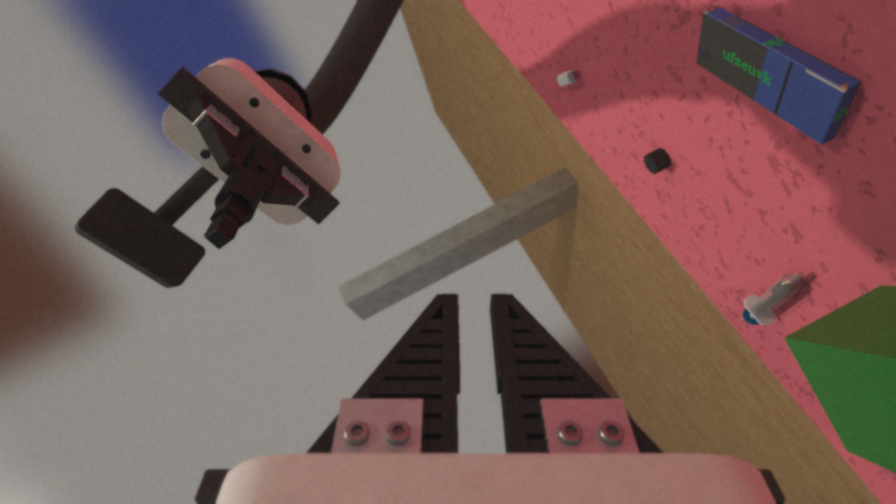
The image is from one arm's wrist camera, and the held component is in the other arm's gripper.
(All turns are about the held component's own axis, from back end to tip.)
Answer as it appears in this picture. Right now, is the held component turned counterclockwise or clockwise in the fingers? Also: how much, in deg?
clockwise, 7 degrees
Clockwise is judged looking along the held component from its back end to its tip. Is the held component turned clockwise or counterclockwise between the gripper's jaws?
counterclockwise
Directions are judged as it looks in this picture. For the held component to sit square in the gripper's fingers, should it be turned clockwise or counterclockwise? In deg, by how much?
counterclockwise, 7 degrees
